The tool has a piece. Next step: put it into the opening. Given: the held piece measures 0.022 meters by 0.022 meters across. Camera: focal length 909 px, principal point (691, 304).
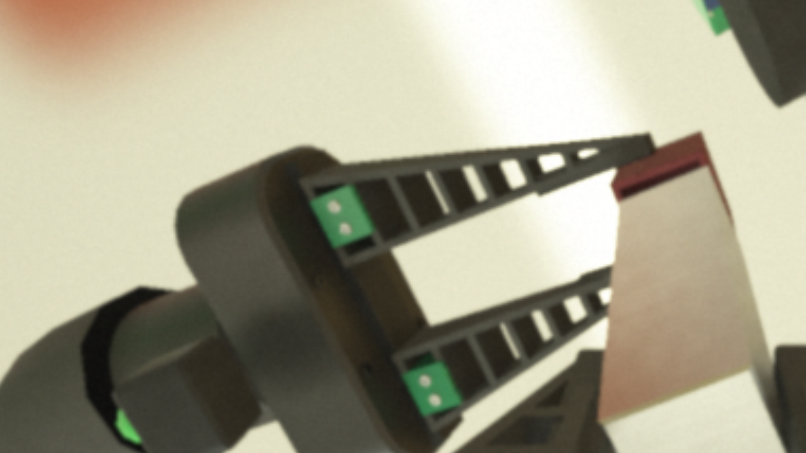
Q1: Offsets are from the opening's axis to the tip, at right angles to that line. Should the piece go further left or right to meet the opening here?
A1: left
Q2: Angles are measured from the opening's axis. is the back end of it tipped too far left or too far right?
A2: right
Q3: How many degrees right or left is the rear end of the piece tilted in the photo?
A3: 2° right.
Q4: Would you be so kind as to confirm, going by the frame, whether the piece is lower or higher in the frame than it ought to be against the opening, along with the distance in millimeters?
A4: Higher, 9.1 mm
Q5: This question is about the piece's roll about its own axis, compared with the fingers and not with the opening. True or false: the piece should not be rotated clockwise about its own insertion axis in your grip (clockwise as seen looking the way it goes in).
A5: False
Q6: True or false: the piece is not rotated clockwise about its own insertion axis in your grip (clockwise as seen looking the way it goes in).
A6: True
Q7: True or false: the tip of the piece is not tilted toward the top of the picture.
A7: False
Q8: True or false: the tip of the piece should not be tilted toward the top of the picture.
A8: True
